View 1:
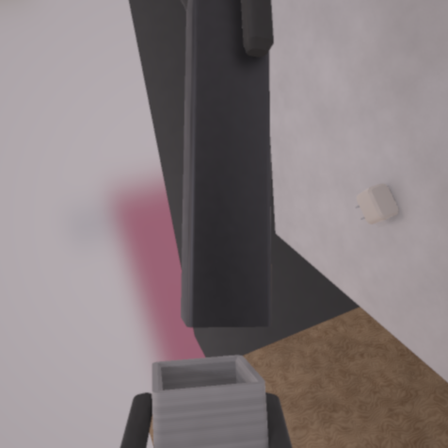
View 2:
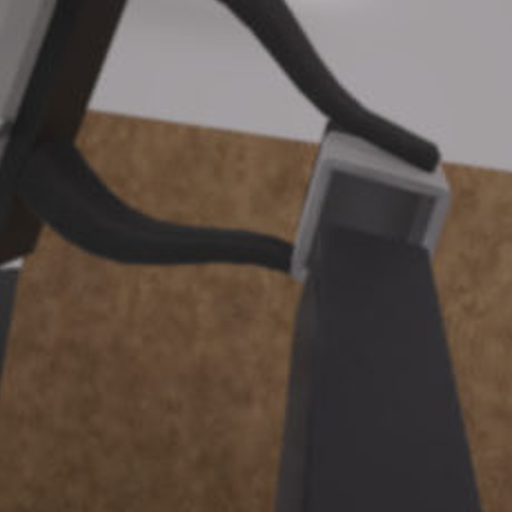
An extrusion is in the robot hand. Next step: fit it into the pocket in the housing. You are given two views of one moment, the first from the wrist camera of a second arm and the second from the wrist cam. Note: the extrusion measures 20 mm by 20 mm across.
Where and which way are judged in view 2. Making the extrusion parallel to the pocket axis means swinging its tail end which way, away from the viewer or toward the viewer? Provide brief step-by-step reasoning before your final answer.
If it were straight, the extrusion would be seen about 22° from end-on
It's seen about 26° from end-on
Its tail end leans 26 - 22 = 4° away from the viewer, so its leading end points toward the viewer
Answer: toward
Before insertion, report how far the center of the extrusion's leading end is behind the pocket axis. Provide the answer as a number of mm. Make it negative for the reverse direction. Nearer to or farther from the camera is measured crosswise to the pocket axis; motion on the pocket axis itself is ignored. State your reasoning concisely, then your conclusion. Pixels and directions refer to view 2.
View 2: leading end at (361, 285), pocket at (370, 234)
View 1: leading end at (222, 321), pocket at (203, 371)
Let g be the gap along the axis, d the offset away from view 2's camera, and s the offset to the right in view 2
s ≈ -1.9 mm
In view 2 it looks 8.8 mm out along the axis: 0.33 g + 0.94 d + 0.02 s = 8.8
In view 1 it looks 11.5 mm out along the axis: 0.96 g + 0.12 d + 0.25 s = 11.5
Solving: g = 11.8 mm, d = 5.3 mm
Answer: 5.3
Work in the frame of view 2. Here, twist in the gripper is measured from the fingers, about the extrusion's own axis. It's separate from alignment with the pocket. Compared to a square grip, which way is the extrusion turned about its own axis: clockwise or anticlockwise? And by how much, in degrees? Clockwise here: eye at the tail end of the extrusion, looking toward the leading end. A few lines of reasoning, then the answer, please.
Across its leading end, its midline runs from (307, 271) to (415, 298)
Square in the fingers, that would run from (305, 286) to (418, 283)
So it's rolled about 17° clockwise
Answer: 17 degrees clockwise
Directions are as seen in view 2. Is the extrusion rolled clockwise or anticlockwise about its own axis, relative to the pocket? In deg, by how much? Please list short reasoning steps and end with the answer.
Across its leading end, its midline runs from (307, 271) to (415, 298)
Matched to the pocket, that would run from (307, 271) to (415, 298)
So it's rolled about 0°
Answer: 0 degrees
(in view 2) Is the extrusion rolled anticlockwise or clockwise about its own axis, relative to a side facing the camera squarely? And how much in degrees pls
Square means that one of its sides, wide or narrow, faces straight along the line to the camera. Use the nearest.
18 degrees clockwise
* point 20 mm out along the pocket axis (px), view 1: (199, 289)
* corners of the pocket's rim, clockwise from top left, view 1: (160, 363), (235, 357), (253, 380), (162, 388)
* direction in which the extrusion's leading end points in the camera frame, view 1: [-0.01, 0.99, -0.12]
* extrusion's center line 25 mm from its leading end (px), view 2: (364, 358)
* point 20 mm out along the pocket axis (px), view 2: (372, 274)
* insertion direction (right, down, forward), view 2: [-0.02, -0.23, 0.97]
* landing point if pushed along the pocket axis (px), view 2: (361, 260)
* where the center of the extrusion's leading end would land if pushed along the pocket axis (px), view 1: (225, 369)
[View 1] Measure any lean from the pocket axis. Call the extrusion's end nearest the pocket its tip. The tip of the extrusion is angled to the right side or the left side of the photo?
It is angled to the left side.
